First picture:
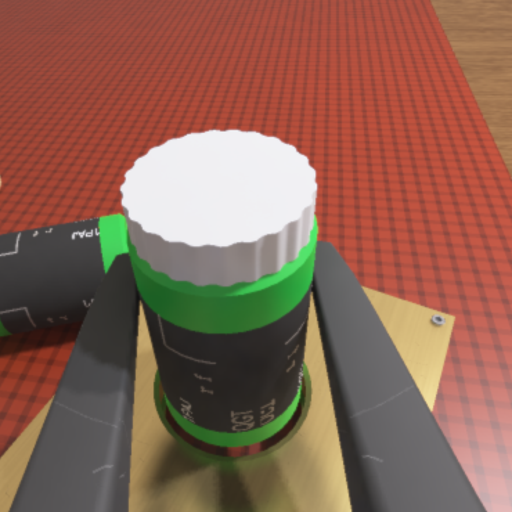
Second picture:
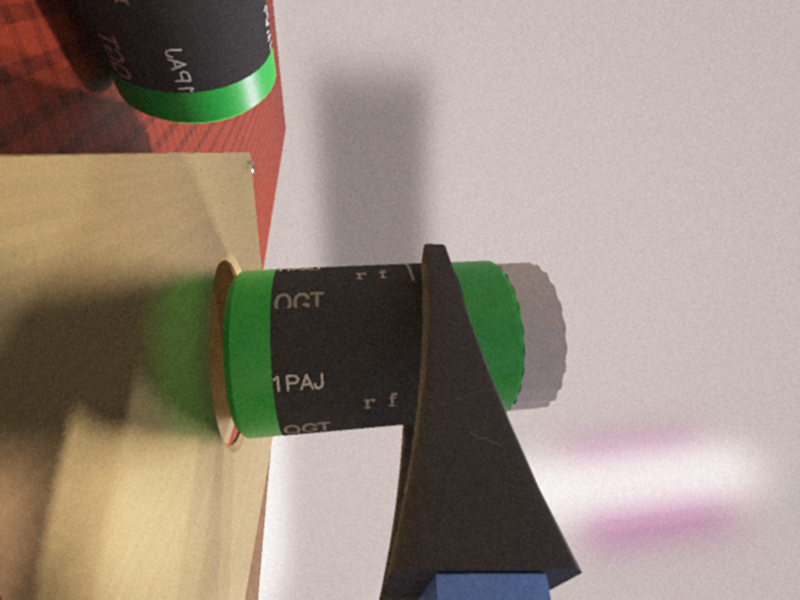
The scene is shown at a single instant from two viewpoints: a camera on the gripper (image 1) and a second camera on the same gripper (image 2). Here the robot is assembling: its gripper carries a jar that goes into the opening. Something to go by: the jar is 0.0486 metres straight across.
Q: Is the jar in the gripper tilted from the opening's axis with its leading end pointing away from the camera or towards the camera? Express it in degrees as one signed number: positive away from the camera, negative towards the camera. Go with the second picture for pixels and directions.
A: 1
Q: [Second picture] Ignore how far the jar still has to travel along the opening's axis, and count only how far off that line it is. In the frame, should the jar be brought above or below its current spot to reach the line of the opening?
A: Above
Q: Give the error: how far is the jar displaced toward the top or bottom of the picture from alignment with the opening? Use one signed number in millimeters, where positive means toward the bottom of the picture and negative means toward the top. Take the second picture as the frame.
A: +1.0 mm
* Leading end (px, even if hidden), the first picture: (231, 382)
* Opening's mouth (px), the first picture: (231, 382)
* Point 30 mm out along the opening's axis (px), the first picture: (228, 331)
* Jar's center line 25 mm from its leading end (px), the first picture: (228, 340)
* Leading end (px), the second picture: (242, 353)
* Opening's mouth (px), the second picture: (235, 350)
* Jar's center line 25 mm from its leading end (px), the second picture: (328, 347)
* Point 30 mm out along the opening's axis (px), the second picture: (338, 343)
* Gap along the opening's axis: 2.0 mm
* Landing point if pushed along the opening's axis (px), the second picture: (235, 353)
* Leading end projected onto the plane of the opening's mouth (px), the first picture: (231, 385)
